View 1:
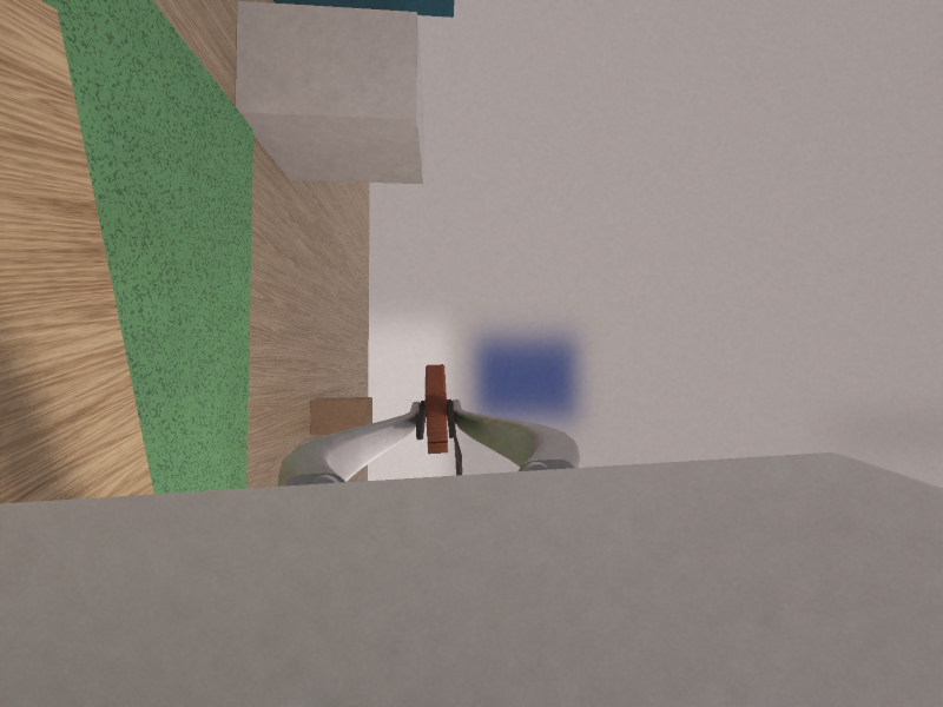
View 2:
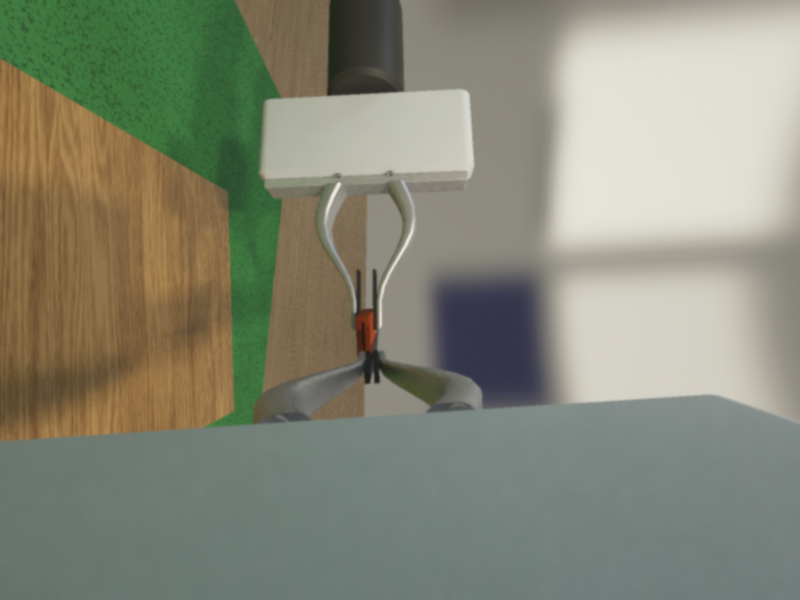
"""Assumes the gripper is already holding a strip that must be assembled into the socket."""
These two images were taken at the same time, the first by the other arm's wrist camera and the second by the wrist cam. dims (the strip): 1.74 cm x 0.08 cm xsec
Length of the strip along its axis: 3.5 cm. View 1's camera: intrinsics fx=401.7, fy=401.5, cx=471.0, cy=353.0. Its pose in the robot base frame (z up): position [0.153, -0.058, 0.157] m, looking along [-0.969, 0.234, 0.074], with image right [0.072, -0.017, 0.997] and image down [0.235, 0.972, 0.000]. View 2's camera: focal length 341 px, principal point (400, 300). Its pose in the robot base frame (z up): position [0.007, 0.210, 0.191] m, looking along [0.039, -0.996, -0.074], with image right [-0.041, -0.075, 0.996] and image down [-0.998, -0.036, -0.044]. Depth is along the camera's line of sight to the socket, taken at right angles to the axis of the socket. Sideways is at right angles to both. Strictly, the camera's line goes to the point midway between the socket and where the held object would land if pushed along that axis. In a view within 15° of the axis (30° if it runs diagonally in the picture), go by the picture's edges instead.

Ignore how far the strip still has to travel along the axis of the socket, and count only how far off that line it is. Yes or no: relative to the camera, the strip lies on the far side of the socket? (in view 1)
Yes
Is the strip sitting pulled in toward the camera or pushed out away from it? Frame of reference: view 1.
Pushed out away from the camera, 2 mm.
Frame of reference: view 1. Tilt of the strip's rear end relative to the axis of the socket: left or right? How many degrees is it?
right, 1 degree
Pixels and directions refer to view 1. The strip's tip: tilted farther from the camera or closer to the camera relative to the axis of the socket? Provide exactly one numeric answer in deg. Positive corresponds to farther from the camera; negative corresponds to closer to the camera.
2
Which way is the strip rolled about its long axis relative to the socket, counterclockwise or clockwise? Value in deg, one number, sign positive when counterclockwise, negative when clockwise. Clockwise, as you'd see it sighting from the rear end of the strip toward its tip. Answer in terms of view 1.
-6
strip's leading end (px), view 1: (457, 442)
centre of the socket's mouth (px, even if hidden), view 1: (437, 434)
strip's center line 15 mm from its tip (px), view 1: (458, 469)
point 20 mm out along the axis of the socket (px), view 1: (439, 471)
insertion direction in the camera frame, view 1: [0.00, -0.91, -0.42]
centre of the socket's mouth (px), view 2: (363, 338)
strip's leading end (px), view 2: (377, 344)
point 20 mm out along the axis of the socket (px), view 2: (357, 348)
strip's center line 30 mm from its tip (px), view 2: (372, 360)
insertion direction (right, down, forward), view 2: [0.04, -0.15, 0.99]
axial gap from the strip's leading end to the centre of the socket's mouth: 6 mm
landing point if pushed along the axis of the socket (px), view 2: (378, 341)
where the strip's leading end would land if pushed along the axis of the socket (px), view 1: (457, 430)
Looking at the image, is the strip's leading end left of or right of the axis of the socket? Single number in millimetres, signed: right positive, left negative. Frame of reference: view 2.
9
